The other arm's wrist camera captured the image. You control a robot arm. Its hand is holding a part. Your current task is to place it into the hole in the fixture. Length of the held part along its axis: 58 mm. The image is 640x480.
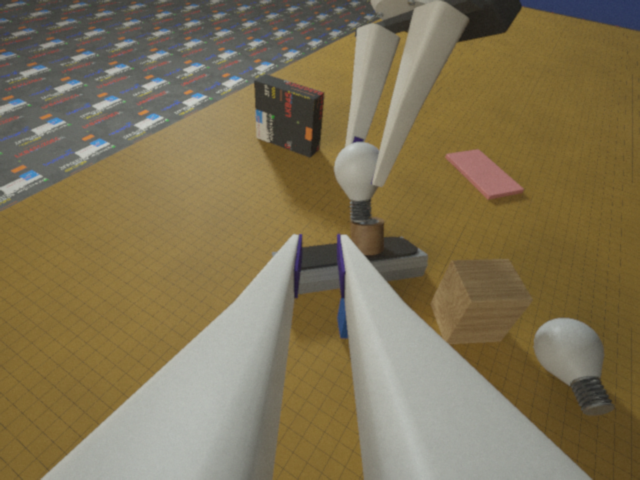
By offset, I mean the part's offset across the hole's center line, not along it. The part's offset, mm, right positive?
-4.7 mm
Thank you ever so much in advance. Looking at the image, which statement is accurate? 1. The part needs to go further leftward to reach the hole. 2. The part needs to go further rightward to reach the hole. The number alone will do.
2
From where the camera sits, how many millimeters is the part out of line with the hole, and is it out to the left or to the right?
4.7 mm, to the left
